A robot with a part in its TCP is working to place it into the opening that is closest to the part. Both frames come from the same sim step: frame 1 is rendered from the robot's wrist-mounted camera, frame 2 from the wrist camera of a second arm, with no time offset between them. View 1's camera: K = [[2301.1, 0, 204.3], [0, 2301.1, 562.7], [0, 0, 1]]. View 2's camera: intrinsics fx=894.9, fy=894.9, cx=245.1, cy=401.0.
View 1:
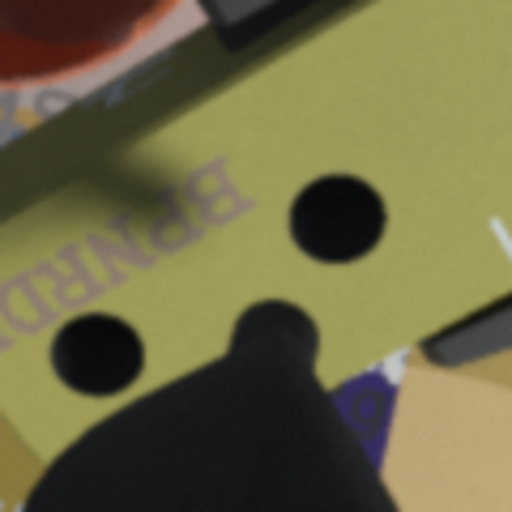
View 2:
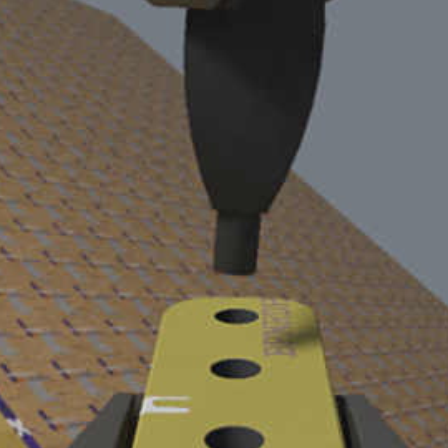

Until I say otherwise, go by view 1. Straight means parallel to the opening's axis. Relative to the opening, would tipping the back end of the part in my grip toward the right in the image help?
Yes
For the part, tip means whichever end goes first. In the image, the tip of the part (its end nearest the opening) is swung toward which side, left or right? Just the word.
right
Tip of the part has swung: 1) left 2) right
2
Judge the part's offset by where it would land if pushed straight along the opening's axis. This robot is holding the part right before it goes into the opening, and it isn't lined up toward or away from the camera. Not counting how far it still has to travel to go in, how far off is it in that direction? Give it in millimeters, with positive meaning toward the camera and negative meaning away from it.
-3.0 mm
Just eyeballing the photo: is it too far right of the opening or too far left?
It's too far left.
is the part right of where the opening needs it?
no
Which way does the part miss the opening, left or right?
left
